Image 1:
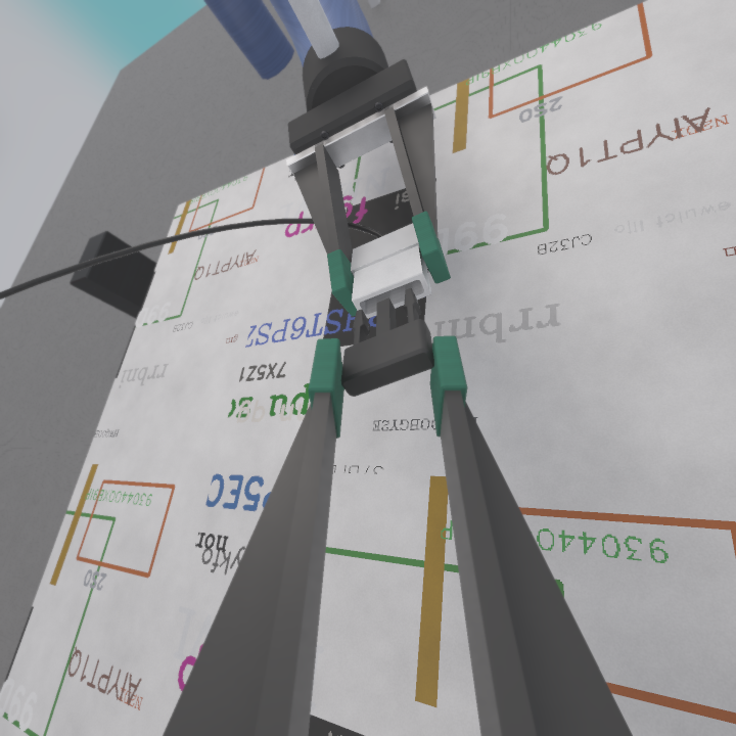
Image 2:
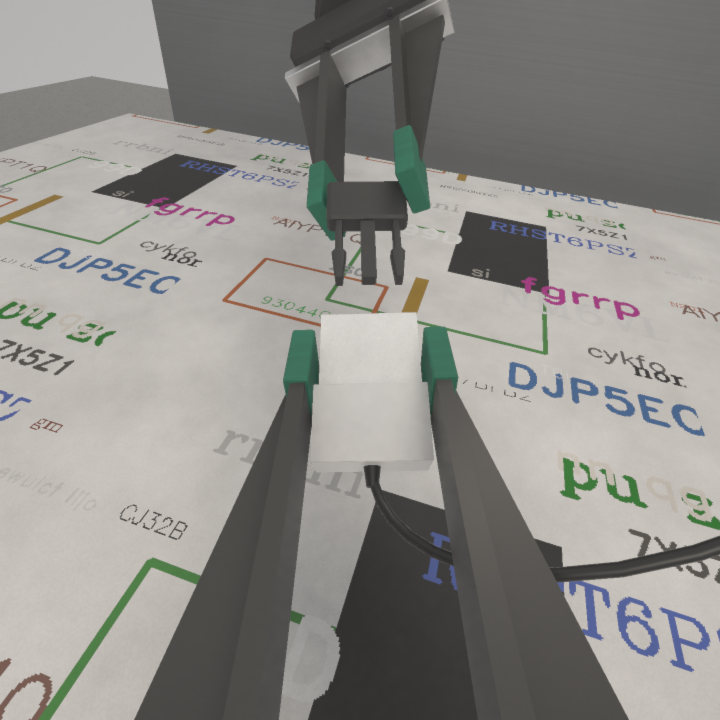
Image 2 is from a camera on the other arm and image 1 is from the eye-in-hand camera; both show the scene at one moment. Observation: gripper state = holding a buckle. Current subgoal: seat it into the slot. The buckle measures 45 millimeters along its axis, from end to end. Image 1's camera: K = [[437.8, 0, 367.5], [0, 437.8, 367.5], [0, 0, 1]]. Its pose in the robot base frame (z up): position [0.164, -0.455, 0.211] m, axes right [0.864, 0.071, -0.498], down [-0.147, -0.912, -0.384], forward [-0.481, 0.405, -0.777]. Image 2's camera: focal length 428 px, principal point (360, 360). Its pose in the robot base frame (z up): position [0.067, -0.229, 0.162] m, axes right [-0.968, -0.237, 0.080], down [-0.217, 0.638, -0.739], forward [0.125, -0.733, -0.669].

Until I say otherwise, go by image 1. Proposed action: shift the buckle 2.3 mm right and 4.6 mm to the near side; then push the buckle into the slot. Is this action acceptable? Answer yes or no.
No. That move goes the wrong way. Shift the buckle 2.3 mm right and 4.6 mm to the far side. Then guide it straight in.
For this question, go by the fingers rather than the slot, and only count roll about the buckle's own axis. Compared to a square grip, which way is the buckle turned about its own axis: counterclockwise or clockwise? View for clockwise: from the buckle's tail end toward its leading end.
Counterclockwise
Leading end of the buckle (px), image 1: (386, 305)
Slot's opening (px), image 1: (391, 297)
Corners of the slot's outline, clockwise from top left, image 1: (358, 302), (419, 278), (425, 292), (365, 315)
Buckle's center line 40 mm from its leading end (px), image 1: (386, 366)
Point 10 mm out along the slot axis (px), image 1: (391, 309)
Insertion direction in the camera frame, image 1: [0.02, -0.63, 0.77]
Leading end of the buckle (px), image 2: (369, 280)
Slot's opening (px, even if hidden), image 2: (368, 321)
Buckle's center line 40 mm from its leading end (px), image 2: (366, 197)
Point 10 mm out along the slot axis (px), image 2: (368, 298)
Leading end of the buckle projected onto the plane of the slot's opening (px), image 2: (369, 313)
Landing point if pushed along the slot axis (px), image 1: (385, 288)
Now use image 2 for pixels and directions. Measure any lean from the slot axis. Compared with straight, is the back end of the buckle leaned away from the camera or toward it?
Toward the camera
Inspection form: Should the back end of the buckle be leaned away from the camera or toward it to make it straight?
The back end should be leaned 2° away from the camera.
